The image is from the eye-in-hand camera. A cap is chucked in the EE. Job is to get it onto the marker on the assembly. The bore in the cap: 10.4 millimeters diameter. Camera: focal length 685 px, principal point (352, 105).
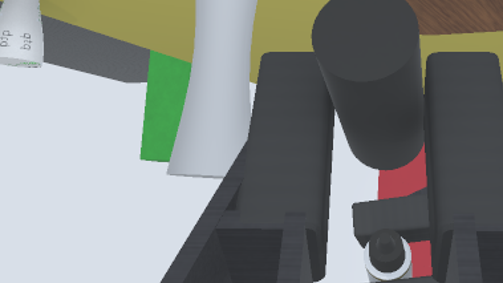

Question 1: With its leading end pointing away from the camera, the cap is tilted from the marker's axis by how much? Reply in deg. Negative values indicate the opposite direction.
4
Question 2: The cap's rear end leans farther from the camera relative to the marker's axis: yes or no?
No
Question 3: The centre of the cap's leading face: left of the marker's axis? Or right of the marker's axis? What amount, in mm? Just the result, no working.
Right, 3 mm
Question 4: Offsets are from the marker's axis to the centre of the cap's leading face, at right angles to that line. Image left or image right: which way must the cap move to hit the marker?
Image left
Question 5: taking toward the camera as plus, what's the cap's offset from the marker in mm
+3 mm
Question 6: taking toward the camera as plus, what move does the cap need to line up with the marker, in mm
-3 mm
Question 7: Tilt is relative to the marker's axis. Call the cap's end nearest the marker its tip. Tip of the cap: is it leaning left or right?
Right.
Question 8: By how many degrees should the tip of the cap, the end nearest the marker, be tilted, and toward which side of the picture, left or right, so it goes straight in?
2° to the left
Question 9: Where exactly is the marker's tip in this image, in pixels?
(384, 238)
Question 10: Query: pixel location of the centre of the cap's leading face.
(386, 133)
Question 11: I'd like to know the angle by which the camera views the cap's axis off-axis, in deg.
21°
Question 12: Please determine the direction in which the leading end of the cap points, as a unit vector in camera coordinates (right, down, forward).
[0.12, 0.40, 0.91]
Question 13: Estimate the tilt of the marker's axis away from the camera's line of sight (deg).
17°
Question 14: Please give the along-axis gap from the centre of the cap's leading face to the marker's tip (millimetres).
63 mm
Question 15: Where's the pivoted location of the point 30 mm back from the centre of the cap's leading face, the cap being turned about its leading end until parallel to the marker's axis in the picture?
(375, 22)
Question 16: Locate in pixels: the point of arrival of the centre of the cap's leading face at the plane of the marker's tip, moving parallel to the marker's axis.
(397, 248)
